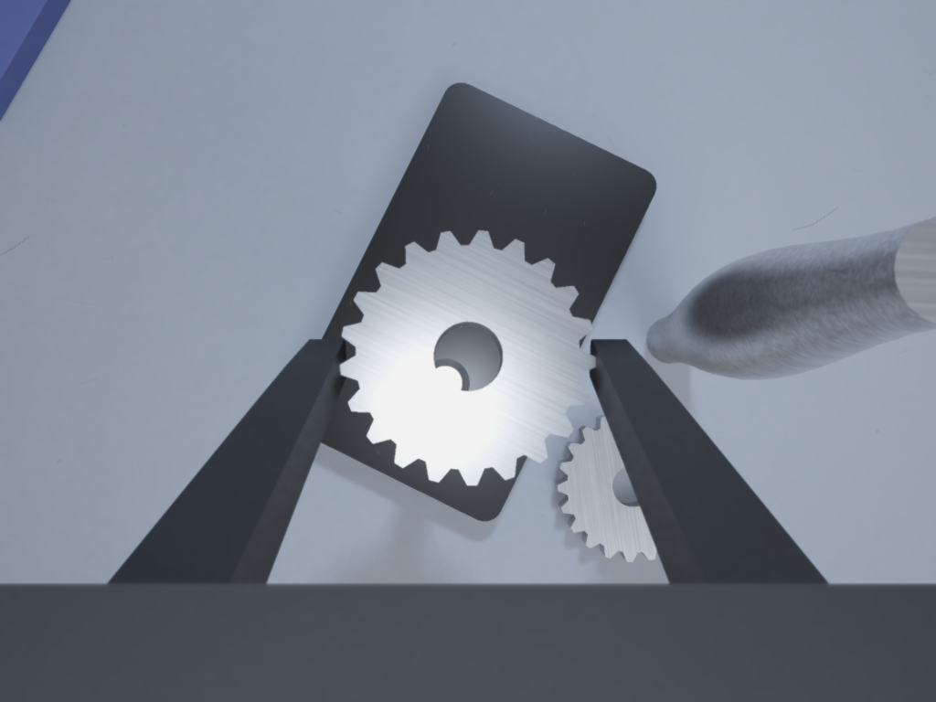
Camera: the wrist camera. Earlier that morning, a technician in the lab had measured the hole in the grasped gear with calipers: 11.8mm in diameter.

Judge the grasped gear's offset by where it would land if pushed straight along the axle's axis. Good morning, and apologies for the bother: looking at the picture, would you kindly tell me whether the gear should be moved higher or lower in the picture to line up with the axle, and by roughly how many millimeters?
Lower, by 4 mm
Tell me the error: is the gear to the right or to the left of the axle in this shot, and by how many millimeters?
To the right, 5 millimeters
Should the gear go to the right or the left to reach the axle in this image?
The left
